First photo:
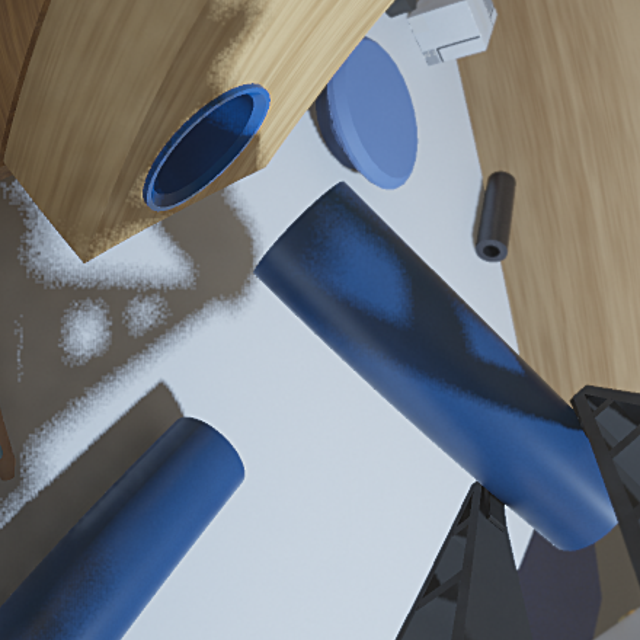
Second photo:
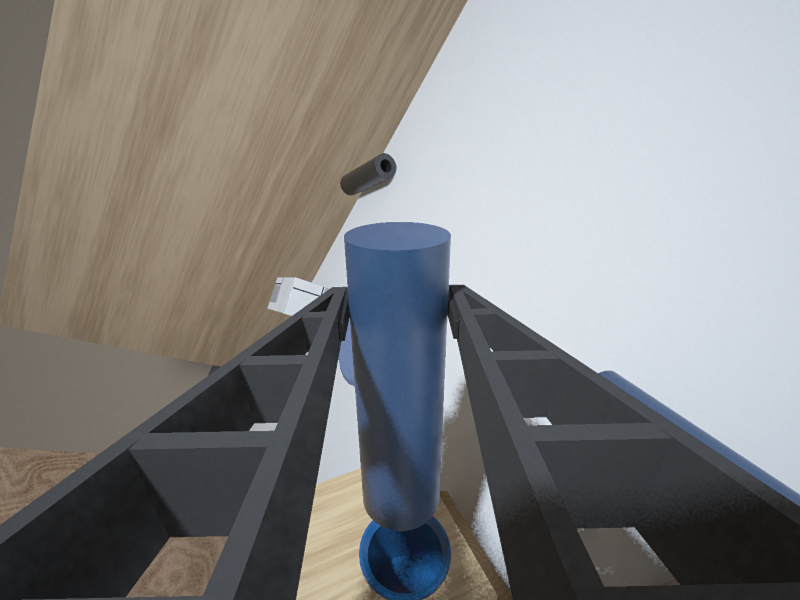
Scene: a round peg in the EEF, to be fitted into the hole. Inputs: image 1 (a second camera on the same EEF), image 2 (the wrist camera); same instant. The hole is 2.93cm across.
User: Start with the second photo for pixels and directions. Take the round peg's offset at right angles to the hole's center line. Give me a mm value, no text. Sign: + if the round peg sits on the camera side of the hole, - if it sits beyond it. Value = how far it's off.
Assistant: -5
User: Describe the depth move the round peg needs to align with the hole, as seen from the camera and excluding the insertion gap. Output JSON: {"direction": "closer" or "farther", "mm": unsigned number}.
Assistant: {"direction": "closer", "mm": 5}
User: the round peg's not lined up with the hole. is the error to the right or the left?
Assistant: to the left
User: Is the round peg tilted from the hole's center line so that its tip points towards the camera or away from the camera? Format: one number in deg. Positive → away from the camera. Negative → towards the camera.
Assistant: -2
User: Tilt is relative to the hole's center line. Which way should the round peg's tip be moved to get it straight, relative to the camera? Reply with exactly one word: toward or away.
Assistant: away
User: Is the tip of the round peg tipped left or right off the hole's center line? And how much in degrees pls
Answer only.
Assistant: 0 degrees
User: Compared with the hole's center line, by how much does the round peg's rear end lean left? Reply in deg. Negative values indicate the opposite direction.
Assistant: 0
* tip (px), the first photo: (298, 227)
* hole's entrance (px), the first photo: (210, 150)
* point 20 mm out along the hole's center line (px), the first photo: (270, 213)
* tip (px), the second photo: (401, 494)
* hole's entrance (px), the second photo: (404, 548)
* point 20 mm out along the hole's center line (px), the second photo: (404, 516)
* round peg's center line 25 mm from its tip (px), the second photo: (400, 443)
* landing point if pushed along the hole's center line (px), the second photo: (401, 537)
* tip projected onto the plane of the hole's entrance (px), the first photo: (221, 148)
